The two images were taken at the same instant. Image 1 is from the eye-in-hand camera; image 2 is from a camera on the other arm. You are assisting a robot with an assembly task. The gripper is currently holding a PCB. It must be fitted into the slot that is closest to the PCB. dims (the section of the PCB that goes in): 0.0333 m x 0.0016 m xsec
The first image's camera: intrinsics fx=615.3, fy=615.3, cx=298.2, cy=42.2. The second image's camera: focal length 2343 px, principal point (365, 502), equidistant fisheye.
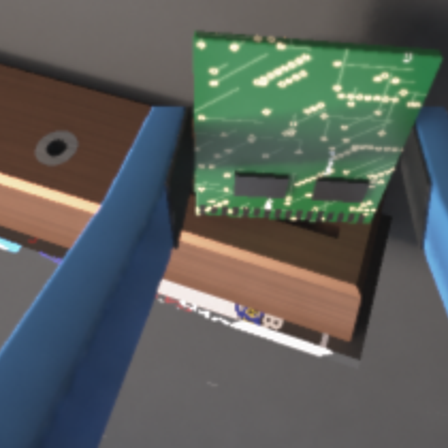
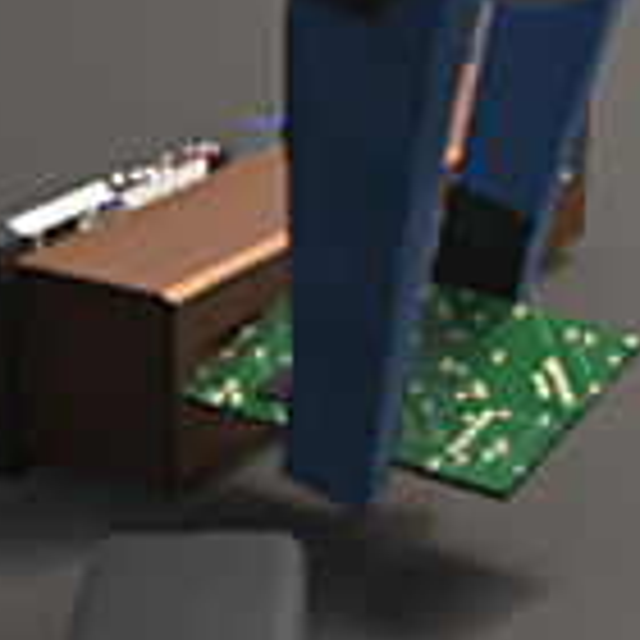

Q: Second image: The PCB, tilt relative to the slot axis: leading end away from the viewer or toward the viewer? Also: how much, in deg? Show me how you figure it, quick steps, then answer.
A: If it were straight, the PCB would be seen about 60° from end-on
It's seen about 55° from end-on
Its back end leans 60 - 55 = 5° toward the viewer, so its leading end points away from the viewer
Final answer: Away, 5°

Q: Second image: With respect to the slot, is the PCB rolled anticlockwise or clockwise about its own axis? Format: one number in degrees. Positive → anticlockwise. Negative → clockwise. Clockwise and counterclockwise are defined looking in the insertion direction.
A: 17

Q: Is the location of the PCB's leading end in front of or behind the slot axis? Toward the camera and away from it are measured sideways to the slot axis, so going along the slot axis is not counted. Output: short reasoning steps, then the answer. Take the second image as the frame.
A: The second image: leading end at (256, 326), slot at (271, 315)
The first image: leading end at (283, 215), slot at (254, 207)
Let g be the gap along the axis, d the offset away from the second image's camera, and s the offset downward in the second image
s ≈ 1.9 mm
In the second image it looks -1.6 mm out along the axis: 0.86 g + 0.5 d = -1.6
In the first image it looks 5.5 mm across the axis (right is positive): -0.68 d + 0.73 s = 5.5
Solving: g = 1.7 mm, d = -6.0 mm
Final answer: In front

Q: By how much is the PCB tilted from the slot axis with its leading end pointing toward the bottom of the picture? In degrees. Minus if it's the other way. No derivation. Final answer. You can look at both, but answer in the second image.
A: -2

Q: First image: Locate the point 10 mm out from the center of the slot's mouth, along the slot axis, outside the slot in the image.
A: (253, 180)

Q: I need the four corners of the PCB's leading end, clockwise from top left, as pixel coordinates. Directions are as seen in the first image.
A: (197, 206), (368, 216), (369, 223), (196, 214)

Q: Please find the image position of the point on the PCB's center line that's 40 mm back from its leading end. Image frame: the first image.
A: (310, 88)

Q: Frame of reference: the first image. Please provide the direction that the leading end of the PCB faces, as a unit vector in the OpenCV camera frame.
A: [-0.11, 0.67, 0.74]

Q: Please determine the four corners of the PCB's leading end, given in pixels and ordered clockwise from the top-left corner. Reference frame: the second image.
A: (179, 392), (327, 255), (329, 265), (181, 401)

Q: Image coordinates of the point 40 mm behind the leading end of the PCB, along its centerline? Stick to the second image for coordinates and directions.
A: (510, 398)

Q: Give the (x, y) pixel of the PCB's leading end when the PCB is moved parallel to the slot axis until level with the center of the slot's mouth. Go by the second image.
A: (246, 324)

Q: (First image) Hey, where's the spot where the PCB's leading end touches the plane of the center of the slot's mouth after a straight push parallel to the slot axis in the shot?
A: (283, 219)

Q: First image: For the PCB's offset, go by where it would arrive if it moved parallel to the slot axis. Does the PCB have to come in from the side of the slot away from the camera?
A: No

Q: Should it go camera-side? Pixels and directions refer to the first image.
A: No.

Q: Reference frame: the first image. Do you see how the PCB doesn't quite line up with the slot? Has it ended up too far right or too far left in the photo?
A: It's ended up too far right.

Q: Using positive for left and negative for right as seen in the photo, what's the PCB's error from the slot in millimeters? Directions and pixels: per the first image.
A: -5.6 mm

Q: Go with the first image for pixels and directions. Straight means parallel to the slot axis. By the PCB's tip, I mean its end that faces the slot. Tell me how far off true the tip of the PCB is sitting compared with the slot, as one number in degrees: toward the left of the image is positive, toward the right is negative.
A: 5°
